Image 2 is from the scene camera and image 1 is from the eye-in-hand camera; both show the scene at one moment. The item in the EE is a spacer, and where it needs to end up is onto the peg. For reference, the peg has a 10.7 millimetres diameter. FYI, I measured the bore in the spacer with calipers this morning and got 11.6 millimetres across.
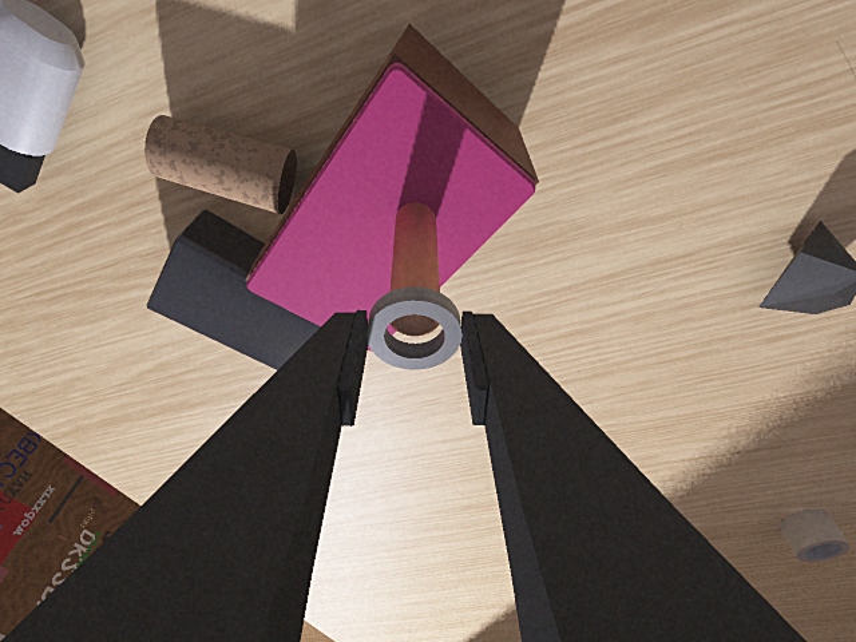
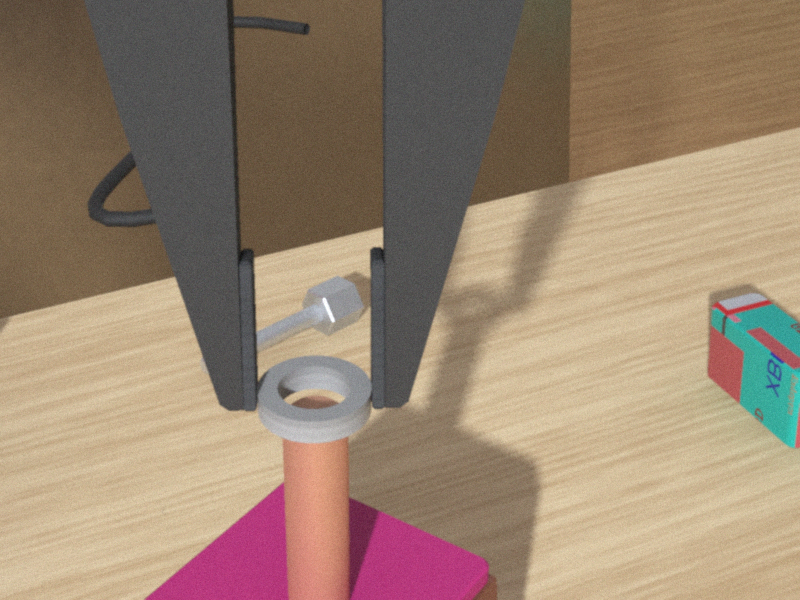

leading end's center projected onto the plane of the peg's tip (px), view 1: (414, 321)
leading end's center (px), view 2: (314, 409)
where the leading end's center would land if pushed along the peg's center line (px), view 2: (314, 410)
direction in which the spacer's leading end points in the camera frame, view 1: [-0.04, -0.67, 0.74]
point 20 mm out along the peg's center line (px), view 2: (312, 303)
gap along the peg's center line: 0 mm
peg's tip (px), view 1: (414, 321)
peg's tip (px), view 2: (315, 410)
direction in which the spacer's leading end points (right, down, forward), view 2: [-0.01, 0.85, 0.53]
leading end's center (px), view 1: (414, 322)
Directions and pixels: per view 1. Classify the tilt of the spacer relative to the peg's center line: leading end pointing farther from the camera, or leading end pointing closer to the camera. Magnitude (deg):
0 degrees
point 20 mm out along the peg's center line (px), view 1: (414, 401)
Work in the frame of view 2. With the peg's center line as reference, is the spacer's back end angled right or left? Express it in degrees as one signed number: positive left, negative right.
0
